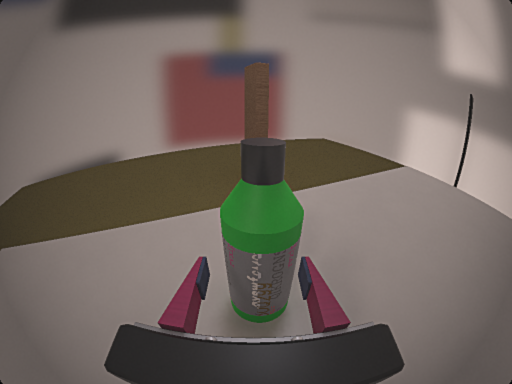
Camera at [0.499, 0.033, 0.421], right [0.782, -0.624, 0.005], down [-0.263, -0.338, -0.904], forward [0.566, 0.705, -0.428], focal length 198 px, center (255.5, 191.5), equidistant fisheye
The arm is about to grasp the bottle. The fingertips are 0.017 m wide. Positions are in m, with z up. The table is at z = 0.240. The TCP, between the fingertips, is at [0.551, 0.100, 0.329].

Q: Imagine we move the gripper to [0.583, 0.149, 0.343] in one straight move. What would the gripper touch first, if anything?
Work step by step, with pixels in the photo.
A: Path of the gripper's tip: [253, 266] to [247, 202]
Height above the table: 0.089 m to 0.103 m
After 0.016 m, a finger hits the bottle at [293, 254].
Answer: The bottle
